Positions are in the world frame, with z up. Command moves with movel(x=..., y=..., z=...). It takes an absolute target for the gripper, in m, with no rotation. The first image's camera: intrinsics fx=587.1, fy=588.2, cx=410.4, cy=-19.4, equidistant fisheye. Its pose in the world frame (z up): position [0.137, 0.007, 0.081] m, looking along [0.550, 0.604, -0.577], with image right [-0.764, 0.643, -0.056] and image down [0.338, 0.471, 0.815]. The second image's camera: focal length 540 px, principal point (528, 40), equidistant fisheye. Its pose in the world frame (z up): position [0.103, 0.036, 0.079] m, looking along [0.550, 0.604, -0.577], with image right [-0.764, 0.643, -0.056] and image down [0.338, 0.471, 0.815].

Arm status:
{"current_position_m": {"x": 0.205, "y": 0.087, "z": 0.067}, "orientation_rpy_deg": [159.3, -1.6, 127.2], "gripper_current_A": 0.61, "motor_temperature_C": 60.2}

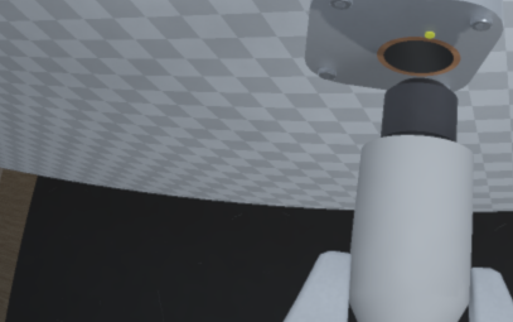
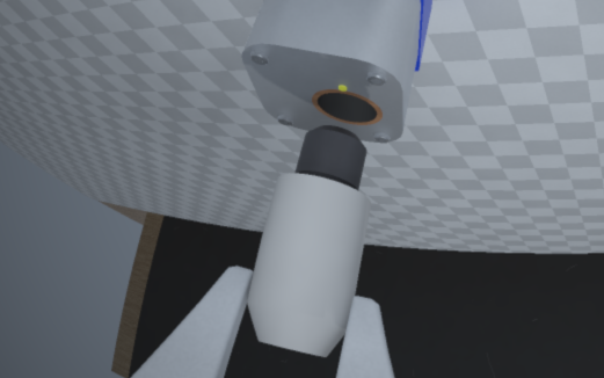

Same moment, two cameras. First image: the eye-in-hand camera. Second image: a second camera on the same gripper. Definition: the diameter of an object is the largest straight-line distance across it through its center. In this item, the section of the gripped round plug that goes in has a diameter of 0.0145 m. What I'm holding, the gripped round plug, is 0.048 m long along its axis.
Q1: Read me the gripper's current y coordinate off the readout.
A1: 0.087
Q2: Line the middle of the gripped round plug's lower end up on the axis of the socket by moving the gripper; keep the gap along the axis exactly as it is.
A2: movel(x=0.208, y=0.089, z=0.067)
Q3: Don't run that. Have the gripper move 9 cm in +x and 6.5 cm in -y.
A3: movel(x=0.295, y=0.022, z=0.067)
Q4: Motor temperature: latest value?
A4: 60.2 C
